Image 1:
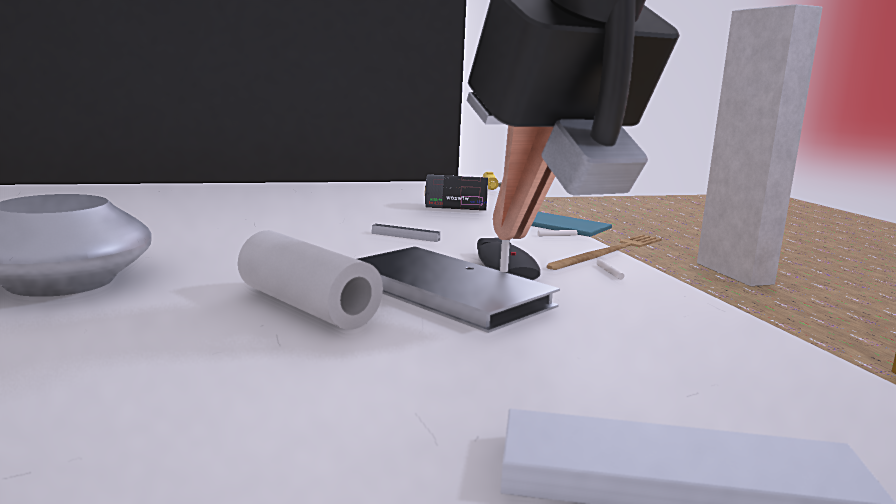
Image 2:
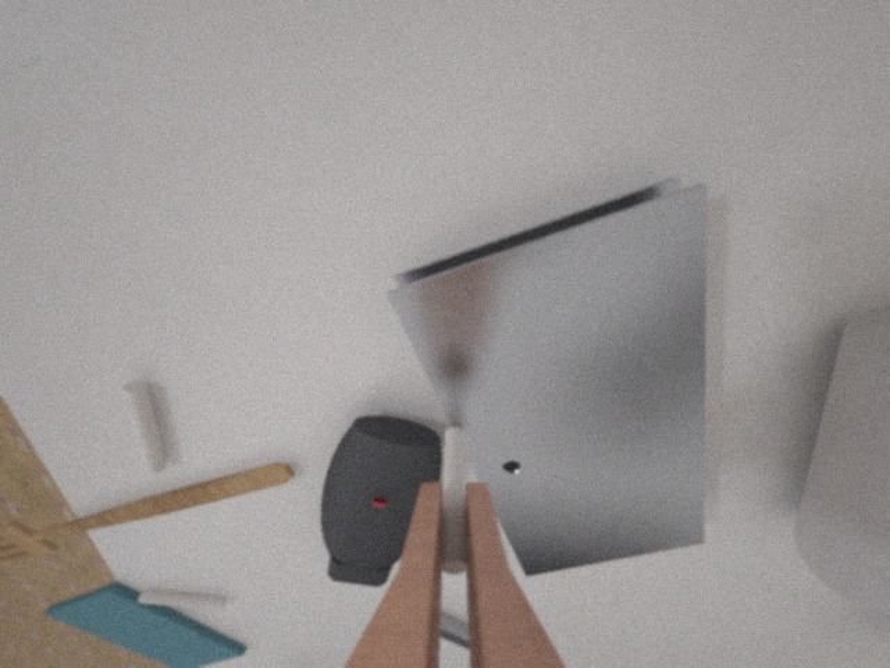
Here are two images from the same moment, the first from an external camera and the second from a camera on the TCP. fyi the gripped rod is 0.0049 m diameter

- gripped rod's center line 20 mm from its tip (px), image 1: (505,240)

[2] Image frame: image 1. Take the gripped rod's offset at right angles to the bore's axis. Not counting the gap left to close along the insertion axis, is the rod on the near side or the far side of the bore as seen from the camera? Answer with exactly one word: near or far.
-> near

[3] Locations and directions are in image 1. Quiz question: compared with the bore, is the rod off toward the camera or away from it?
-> Toward it
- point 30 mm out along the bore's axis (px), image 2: (529,576)
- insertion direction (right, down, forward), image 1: [-0.04, 0.97, 0.26]
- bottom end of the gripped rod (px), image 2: (454,433)

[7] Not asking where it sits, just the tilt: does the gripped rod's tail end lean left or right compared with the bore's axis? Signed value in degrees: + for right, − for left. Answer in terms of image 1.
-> 0.0

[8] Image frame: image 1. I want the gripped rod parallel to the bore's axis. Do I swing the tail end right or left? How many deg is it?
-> 0.0°
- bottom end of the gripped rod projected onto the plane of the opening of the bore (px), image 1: (503,271)
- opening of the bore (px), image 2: (511,467)
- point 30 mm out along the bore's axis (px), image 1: (472,223)
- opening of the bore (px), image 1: (469,268)
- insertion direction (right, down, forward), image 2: [-0.01, -0.51, 0.86]
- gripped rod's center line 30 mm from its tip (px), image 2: (454,542)
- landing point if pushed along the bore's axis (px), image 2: (454,432)
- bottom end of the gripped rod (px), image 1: (503,271)

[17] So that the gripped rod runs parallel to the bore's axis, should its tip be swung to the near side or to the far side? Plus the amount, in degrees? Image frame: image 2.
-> near side, 0.5°
